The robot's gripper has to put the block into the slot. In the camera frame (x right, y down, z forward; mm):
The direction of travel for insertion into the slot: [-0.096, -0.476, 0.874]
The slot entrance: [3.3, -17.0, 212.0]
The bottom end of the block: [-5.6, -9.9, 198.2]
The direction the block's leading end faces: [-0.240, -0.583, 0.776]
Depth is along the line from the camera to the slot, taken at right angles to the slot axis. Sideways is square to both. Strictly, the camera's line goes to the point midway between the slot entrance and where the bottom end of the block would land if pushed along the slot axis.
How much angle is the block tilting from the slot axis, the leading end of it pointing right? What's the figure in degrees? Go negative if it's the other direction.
-7
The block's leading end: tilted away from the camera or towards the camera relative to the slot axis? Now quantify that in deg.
10° towards
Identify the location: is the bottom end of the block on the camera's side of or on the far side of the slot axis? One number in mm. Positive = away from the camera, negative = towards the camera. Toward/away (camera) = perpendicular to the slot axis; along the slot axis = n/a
-2.3
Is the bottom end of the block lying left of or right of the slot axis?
left
